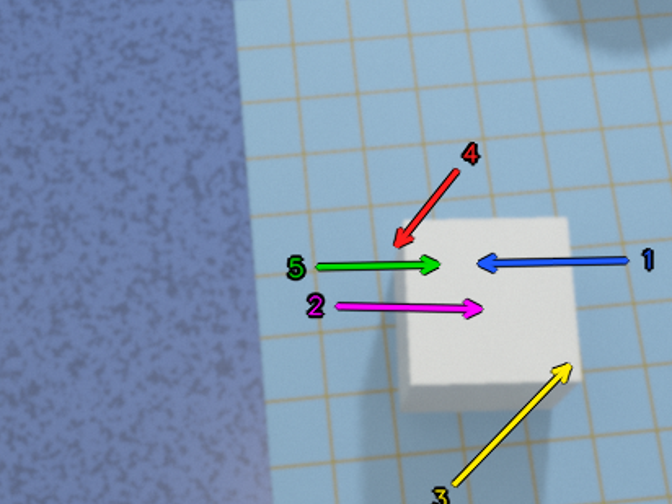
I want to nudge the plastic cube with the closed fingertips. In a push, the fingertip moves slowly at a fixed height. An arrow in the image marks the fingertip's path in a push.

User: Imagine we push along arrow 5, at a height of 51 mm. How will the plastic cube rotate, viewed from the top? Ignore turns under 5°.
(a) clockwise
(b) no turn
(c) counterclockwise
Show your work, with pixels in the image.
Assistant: The push goes from [318, 267] to [436, 264].
In the image, it goes mostly right.
The center of mass is at [480, 318]. Projected to the push's height, it's at [486, 307].
The push's line passes above the center of mass.
Pushing right, above the center of mass, turns it clockwise.
Answer: a
